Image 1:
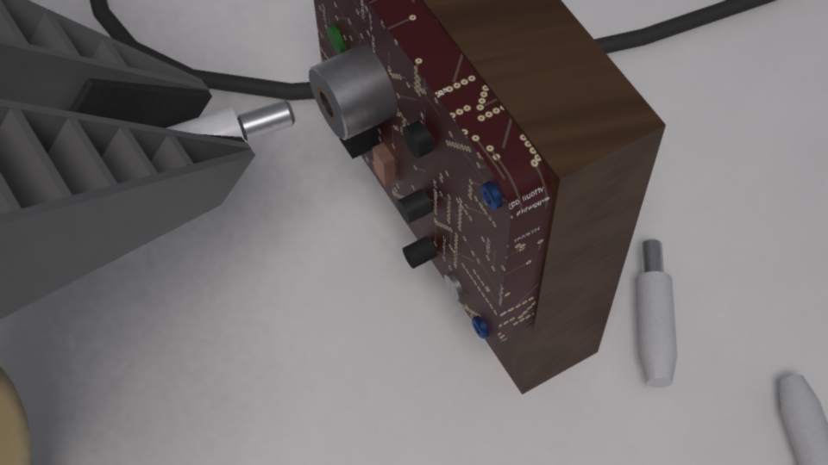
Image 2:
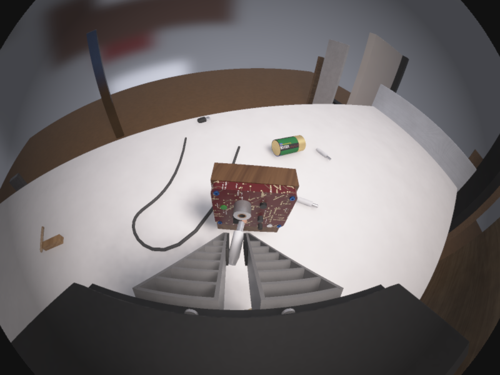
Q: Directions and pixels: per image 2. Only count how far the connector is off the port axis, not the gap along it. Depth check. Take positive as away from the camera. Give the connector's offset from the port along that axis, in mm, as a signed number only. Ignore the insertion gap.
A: -2.8
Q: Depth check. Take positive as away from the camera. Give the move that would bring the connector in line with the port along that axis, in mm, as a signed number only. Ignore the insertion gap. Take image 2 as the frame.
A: +2.8
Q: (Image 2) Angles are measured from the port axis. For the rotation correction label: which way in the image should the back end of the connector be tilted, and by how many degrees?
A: Right, 9°
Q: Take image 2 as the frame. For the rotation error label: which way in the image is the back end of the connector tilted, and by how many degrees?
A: Left, 9°
